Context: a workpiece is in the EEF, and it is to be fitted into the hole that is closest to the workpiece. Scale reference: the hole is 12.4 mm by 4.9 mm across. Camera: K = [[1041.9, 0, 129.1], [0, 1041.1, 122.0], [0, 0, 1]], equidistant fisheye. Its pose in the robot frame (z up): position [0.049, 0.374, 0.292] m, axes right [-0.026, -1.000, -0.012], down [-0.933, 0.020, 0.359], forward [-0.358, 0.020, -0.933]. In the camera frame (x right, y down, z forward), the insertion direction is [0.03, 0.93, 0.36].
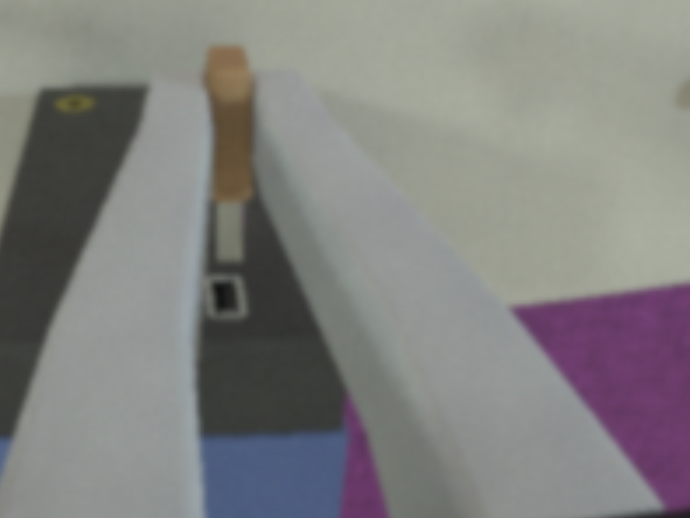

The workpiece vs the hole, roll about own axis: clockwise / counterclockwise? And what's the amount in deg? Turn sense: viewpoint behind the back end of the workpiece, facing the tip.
0.0 deg

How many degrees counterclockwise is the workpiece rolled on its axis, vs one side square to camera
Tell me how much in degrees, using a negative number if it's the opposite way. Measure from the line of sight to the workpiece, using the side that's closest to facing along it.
4.5

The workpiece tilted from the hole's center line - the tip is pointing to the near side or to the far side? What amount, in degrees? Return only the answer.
Far side, 0.3 deg

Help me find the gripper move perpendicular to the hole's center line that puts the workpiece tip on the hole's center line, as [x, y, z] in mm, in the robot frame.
[0.0, 0.1, 0.0]

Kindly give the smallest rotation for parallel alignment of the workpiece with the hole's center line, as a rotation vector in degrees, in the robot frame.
[0, 0, 0]

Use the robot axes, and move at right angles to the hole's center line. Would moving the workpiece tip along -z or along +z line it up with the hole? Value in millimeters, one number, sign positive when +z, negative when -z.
0.0
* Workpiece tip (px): (226, 246)
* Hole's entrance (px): (225, 296)
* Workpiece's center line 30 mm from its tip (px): (227, 85)
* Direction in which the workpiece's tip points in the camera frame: [0.03, 0.93, 0.36]
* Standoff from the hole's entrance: 10.3 mm
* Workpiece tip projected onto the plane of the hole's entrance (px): (225, 296)
